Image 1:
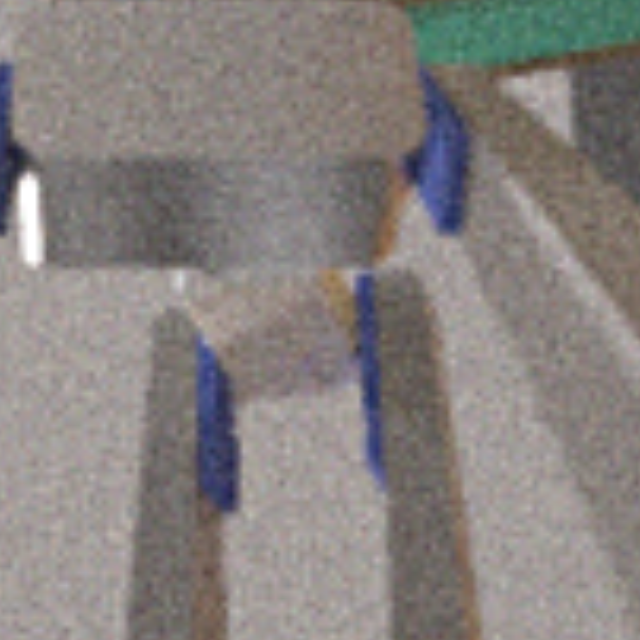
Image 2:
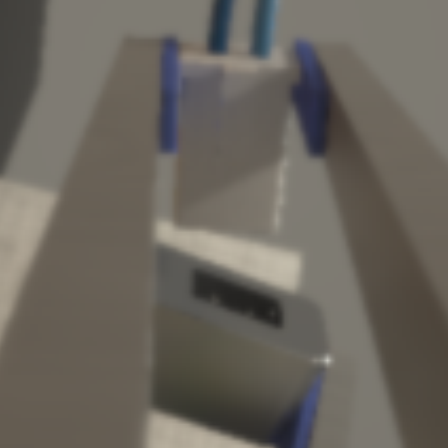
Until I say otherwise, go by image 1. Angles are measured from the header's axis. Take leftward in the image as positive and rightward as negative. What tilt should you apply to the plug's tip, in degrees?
-19°
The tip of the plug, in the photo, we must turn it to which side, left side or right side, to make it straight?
right
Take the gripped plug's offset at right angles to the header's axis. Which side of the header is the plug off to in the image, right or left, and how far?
Right, 7.3 mm
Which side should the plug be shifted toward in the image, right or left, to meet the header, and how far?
Left, 7.3 mm
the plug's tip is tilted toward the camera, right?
yes
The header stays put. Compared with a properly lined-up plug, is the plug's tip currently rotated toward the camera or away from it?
The tip is rotated 4° toward the camera.
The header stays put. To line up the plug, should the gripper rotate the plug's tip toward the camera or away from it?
Rotate the tip 4° away from the camera.
